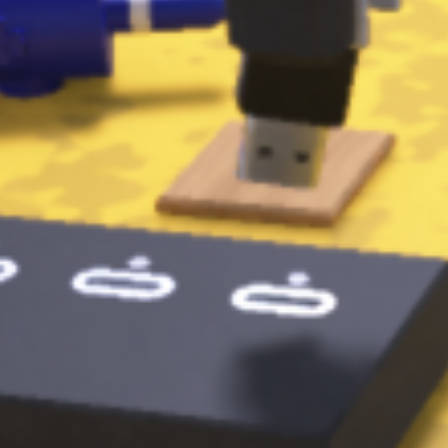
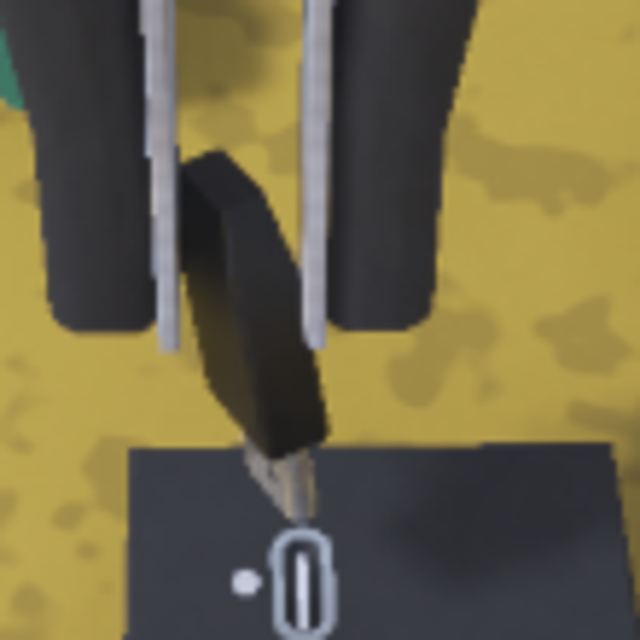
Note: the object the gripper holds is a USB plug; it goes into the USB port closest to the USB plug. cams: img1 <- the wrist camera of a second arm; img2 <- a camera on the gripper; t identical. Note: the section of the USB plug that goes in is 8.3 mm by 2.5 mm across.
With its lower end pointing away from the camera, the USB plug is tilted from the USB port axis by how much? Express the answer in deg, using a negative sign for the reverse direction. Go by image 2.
-12
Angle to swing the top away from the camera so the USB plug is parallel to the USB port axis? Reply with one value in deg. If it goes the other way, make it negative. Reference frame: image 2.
-12
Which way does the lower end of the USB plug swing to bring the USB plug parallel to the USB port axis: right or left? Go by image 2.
left
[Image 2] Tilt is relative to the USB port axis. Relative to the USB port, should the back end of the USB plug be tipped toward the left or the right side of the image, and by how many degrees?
Toward the right side, 9 degrees
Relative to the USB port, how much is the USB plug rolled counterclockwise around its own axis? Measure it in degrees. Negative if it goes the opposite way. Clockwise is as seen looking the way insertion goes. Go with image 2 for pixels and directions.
+26
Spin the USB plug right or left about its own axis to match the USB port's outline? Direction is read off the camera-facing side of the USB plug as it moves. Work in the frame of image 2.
left
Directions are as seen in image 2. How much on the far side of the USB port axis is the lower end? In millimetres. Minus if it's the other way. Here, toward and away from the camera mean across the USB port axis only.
-0.4
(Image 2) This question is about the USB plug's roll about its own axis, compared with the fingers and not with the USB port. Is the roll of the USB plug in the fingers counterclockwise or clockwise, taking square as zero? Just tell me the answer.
counterclockwise
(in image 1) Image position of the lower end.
[276, 182]
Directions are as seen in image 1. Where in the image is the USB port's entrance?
[284, 300]
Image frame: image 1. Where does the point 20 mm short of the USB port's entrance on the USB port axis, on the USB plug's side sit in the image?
[268, 113]
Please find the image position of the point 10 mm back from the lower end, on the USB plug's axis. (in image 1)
[294, 85]
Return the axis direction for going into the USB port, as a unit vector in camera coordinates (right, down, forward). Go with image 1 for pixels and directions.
[0.04, 0.86, 0.52]
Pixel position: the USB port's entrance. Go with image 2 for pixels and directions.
[302, 584]
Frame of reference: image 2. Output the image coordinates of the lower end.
[284, 489]
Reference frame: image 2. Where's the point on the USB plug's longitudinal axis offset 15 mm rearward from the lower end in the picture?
[250, 324]
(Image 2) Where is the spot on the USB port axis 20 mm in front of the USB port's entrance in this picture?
[305, 416]
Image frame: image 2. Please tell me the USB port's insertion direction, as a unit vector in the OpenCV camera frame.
[0.01, 0.71, 0.71]
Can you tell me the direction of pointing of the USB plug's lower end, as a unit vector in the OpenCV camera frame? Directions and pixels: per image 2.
[0.17, 0.82, 0.54]
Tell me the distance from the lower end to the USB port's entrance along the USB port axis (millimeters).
12.2
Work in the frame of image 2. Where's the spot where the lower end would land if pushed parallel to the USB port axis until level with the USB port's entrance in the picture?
[283, 588]
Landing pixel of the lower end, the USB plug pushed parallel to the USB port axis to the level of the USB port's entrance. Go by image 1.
[285, 294]
